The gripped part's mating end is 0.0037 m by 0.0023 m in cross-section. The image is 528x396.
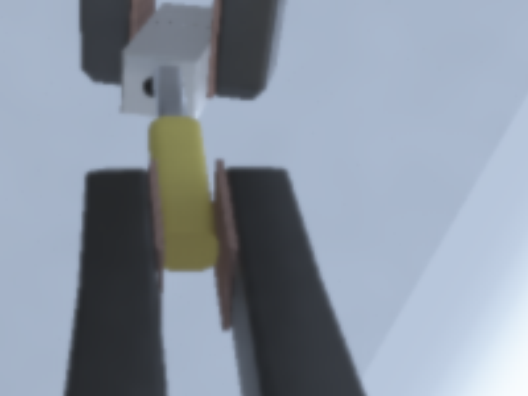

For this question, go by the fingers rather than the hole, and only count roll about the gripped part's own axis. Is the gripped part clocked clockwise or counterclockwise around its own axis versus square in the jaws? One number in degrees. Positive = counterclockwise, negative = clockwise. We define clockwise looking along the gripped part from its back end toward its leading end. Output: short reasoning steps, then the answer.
Across its leading end, its midline runs from (152, 73) to (181, 72)
Square in the fingers, that would run from (152, 73) to (181, 72)
So it's rolled about 0°
Answer: 0

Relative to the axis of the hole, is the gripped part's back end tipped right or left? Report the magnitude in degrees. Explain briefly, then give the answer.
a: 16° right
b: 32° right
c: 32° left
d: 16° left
Leading end at (167, 73)
30 mm back along its center line: (185, 227)
If it were straight, that would be at (106, 161)
The difference has a component of 76.8 px right
At about 9.41 px/mm, that's 76.8 / 9.41 = 8.2 mm
Its back end leans asin(8.2 / 30) = 16° that way, so its leading end points left
Answer: a

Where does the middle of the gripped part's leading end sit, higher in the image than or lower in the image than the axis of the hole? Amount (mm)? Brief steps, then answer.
Leading end at (167, 73), hole at (158, 88)
Gap along the axis ≈ 1.4 mm
Pushed straight in, it lands at (169, 69)
Its miss has a component of 19.5 px toward the top of the picture
Scale that way ≈ 7.65 px/mm
Offset = 19.5 / 7.65 = 2.5 mm
Answer: 2.5 mm higher

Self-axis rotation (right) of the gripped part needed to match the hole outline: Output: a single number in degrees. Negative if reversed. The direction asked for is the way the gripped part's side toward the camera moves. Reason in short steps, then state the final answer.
Across its leading end, its midline runs from (152, 73) to (181, 72)
Matched to the hole, that would run from (152, 73) to (181, 72)
So it's rolled about 0°
Answer: 0

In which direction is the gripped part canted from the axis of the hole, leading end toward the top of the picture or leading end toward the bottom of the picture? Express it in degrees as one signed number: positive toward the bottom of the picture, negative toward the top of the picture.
-14

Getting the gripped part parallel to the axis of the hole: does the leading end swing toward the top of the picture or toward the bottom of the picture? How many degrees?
14° down
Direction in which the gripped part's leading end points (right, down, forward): [0.00, -0.62, 0.79]
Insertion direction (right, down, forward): [0.28, -0.39, 0.88]
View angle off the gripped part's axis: 33°
